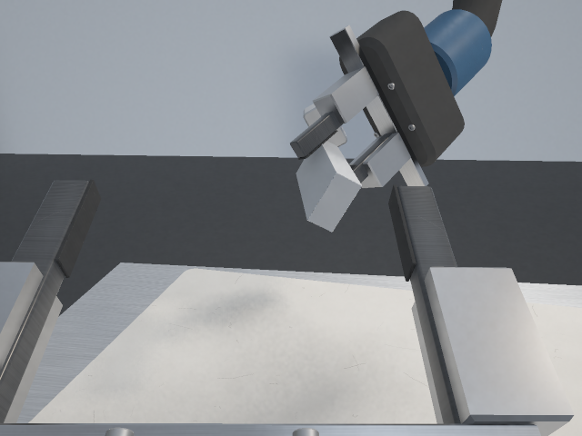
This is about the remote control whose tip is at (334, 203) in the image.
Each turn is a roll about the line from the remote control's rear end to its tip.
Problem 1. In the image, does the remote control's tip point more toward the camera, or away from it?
Toward
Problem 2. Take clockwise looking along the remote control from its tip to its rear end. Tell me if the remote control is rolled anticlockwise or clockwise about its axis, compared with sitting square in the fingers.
Anticlockwise
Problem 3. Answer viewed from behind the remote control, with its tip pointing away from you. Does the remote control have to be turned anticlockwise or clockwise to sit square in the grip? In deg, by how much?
30 degrees anticlockwise
